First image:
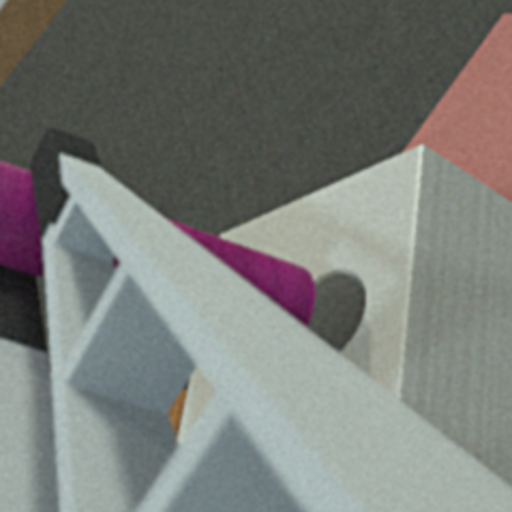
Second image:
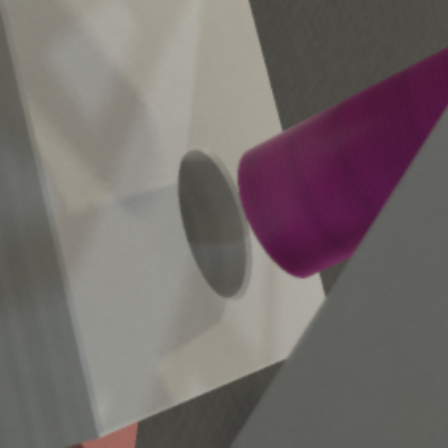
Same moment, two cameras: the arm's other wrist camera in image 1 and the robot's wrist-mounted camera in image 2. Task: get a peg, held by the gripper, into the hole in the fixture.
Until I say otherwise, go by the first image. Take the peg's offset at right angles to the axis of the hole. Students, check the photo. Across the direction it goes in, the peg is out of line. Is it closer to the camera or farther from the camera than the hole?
Closer
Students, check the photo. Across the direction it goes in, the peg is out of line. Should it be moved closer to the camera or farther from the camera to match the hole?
Farther
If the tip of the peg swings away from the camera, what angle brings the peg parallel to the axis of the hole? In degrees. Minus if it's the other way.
3
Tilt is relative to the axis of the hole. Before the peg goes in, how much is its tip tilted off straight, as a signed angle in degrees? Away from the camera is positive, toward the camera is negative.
-3°
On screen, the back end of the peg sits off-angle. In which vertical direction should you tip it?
Up
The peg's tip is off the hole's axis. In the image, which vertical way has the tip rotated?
Up
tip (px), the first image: [286, 309]
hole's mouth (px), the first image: [324, 316]
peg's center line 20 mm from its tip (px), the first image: [177, 272]
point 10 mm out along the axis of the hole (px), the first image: [278, 289]
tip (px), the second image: [280, 212]
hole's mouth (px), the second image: [216, 221]
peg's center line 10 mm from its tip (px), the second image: [356, 174]
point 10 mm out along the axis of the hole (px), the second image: [298, 197]
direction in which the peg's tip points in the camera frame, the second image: [-0.85, 0.45, 0.26]
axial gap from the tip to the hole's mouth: 9 mm
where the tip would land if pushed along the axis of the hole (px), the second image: [206, 234]
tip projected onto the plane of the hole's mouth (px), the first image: [327, 332]
